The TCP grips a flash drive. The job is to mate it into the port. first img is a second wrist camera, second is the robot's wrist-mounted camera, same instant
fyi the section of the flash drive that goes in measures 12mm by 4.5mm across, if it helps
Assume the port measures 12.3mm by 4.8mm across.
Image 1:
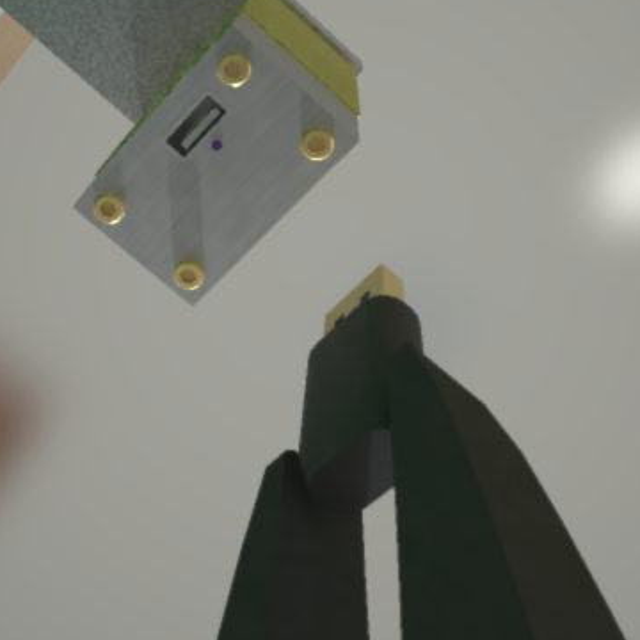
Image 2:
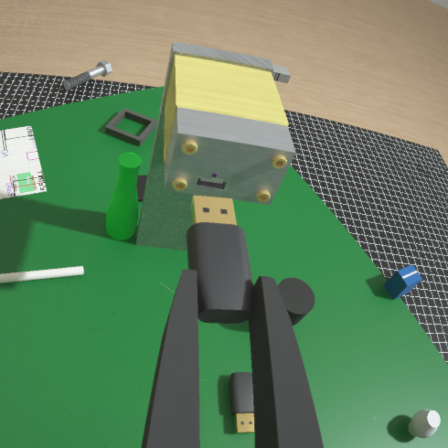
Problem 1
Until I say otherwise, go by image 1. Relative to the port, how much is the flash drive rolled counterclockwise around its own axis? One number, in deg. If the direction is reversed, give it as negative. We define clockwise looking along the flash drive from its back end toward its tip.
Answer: 1
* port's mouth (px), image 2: (211, 183)
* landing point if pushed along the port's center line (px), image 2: (204, 120)
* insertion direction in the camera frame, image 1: [0.00, -0.41, 0.91]
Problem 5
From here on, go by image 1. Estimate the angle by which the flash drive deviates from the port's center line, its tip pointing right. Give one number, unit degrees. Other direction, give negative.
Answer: 1
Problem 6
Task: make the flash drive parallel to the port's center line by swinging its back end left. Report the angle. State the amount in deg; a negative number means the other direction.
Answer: -1
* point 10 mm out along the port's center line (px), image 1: (186, 142)
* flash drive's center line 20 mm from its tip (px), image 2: (218, 256)
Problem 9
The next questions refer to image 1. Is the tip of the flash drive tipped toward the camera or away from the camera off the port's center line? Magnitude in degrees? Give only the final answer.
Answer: 2° toward
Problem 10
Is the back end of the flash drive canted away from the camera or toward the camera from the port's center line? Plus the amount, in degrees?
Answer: 2° away
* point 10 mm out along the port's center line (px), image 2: (212, 201)
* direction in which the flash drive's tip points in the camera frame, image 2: [0.01, -0.80, 0.60]
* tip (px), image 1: (363, 298)
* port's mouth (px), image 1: (195, 126)
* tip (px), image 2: (211, 201)
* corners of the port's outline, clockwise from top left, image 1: (207, 94), (227, 111), (184, 158), (165, 141)
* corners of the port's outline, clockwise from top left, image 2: (198, 177), (227, 181), (224, 189), (195, 185)
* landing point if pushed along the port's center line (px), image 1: (357, 199)
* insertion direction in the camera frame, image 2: [0.05, -0.80, 0.60]
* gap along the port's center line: 40.6 mm
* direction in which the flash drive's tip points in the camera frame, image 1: [0.03, -0.44, 0.90]
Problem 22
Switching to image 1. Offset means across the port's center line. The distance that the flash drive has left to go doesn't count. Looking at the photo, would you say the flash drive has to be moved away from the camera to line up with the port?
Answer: No
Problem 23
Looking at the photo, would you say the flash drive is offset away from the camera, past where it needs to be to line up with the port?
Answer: Yes
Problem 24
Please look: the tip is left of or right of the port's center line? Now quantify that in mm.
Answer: 32.1 mm right
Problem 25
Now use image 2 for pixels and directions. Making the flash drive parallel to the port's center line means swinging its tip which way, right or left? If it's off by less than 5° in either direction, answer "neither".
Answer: neither
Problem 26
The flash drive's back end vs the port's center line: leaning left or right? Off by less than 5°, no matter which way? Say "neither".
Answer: neither
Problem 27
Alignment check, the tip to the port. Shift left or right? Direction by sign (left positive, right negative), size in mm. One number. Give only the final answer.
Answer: -0.5
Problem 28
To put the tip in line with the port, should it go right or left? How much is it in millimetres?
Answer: 0.5 mm right
